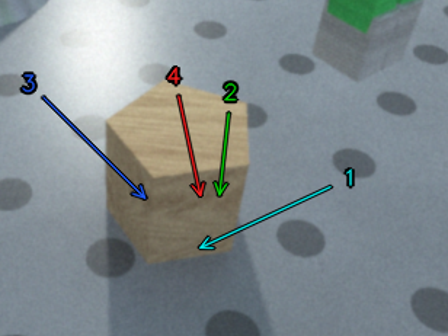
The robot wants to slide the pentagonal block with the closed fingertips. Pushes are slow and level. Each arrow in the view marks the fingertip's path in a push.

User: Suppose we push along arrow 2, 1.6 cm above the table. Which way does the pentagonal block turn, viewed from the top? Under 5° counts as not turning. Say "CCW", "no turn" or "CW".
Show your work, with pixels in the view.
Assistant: The push goes from (228, 113) to (219, 194).
In the view, it goes mostly down.
The center of mass is at (178, 172). Projected to the push's height, it's at (178, 178).
The push's line passes right of the center of mass.
Pushing down, right of the center of mass, turns it clockwise.
Answer: CW
